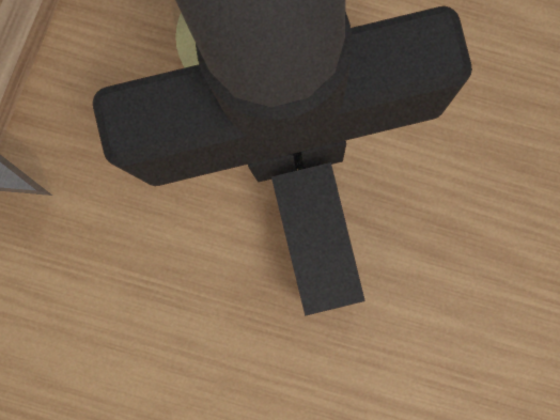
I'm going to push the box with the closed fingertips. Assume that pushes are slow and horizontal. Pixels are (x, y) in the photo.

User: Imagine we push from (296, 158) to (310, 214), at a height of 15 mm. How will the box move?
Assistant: It slides along with almost no turn.
